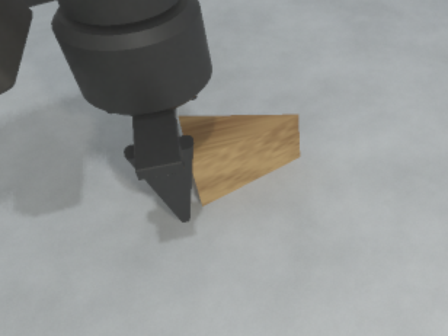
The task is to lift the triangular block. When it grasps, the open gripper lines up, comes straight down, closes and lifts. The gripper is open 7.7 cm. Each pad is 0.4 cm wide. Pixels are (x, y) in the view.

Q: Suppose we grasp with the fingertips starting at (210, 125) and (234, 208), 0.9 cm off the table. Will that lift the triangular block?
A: Yes
